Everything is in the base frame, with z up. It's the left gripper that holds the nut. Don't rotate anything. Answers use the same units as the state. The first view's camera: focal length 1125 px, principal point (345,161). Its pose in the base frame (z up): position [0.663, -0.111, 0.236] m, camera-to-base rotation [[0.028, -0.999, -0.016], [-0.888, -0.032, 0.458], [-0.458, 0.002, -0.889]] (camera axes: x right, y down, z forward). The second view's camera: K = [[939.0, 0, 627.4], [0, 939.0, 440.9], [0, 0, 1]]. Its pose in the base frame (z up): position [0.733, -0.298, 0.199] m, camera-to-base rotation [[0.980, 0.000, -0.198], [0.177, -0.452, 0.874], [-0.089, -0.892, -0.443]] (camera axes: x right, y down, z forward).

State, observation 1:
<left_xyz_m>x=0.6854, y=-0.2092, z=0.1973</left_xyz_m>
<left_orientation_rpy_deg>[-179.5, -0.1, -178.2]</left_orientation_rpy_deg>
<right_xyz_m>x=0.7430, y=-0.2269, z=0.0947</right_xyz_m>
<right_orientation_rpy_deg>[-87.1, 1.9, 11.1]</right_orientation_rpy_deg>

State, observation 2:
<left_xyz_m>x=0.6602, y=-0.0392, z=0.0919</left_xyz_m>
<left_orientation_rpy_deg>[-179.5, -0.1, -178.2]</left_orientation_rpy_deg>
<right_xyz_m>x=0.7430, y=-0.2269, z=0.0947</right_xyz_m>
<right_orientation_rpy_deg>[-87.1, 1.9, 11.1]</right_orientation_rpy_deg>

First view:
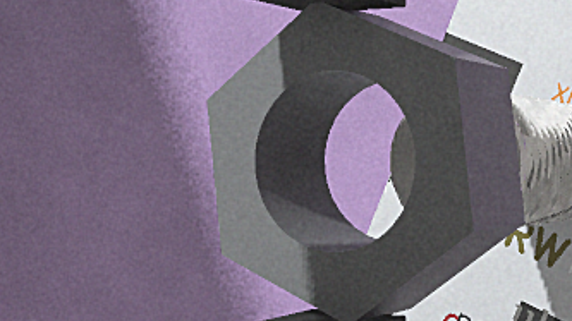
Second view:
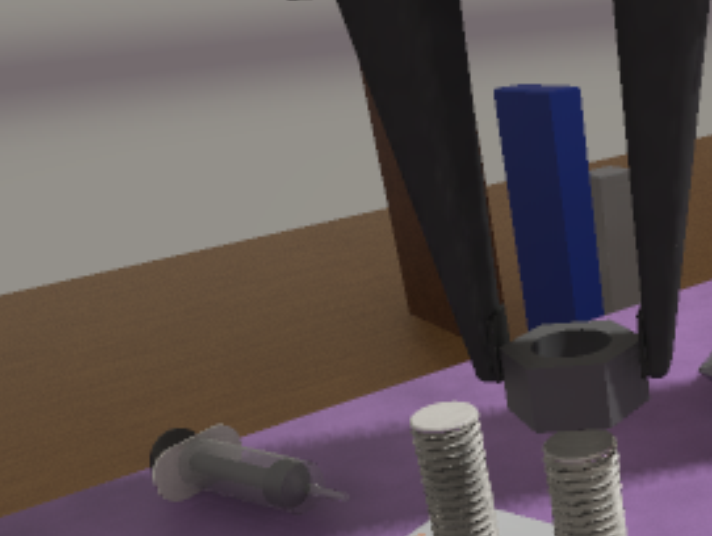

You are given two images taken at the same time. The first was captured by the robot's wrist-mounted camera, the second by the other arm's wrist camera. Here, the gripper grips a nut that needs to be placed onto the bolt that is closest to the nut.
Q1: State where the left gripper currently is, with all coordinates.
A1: x=0.6602, y=-0.0392, z=0.0919
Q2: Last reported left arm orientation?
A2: [-179.5, -0.1, -178.2]
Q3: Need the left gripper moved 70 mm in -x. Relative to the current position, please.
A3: x=-0.0700, y=0.0000, z=0.0000
